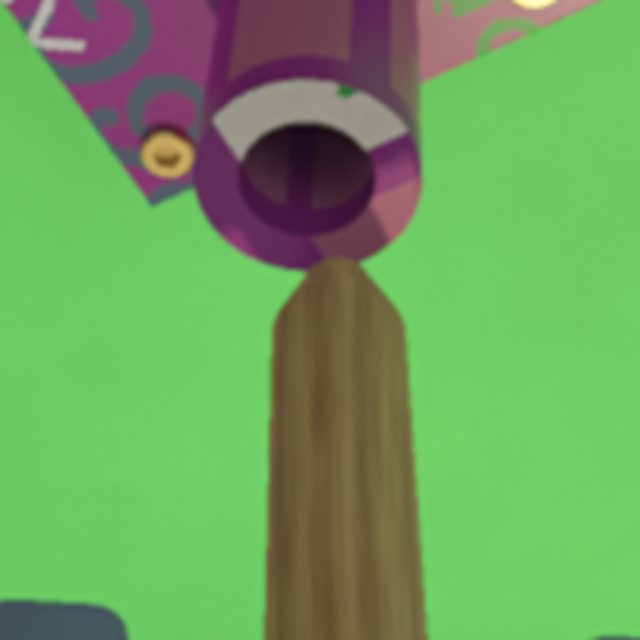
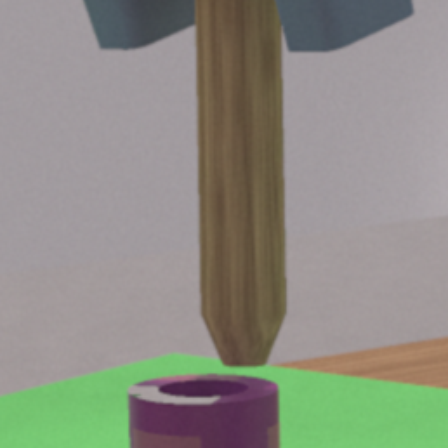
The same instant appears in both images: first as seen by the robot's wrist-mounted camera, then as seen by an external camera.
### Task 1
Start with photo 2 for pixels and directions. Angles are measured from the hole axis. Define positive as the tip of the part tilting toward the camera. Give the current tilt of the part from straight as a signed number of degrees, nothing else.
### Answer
3
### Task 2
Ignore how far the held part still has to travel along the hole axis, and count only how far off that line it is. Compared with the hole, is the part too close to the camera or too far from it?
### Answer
Too far
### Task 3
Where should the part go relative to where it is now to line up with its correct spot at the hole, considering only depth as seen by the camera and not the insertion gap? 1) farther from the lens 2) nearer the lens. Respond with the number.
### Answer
2
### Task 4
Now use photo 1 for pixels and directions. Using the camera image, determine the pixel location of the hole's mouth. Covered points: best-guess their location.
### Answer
(306, 179)
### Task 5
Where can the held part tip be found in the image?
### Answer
(337, 283)
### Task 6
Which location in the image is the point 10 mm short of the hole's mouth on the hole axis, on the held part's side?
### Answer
(301, 258)
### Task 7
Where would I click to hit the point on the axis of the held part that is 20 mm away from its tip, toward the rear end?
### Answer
(341, 471)
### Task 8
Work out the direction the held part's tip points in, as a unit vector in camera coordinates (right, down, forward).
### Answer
[0.09, -0.59, 0.80]
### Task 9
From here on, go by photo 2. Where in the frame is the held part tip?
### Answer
(244, 364)
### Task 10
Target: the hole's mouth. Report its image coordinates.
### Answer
(203, 388)
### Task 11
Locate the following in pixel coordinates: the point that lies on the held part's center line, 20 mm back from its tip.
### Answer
(241, 192)
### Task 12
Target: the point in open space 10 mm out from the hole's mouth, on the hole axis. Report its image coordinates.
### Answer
(200, 301)
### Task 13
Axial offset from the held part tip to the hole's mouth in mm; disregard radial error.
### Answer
1 mm
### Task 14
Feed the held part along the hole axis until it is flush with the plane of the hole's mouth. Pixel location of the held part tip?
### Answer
(244, 374)
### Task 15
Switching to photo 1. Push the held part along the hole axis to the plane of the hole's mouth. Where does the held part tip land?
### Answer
(337, 274)
